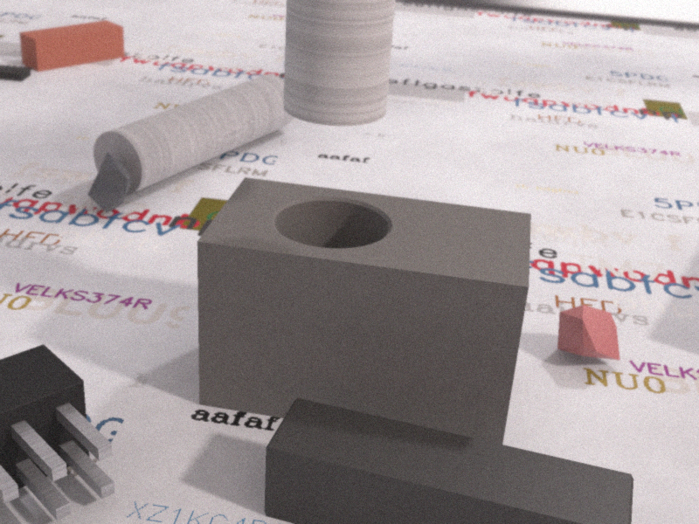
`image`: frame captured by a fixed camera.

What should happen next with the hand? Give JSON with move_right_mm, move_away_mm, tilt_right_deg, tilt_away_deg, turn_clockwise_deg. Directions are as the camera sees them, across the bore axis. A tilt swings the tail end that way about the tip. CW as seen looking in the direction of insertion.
{"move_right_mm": 0.9, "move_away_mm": -0.2, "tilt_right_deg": 0, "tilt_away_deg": 0, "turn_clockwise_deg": 0}

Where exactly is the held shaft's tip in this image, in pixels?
(334, 108)

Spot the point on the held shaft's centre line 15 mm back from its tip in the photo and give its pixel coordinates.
(337, 53)

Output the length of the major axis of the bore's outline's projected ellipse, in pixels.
114

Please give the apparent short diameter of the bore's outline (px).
49

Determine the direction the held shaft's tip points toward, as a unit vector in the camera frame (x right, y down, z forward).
[-0.06, 0.89, 0.46]

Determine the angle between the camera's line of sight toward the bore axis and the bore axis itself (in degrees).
65

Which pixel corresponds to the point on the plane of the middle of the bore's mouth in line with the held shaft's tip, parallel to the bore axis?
(328, 220)

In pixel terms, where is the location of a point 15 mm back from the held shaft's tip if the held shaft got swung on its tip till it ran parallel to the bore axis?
(337, 53)
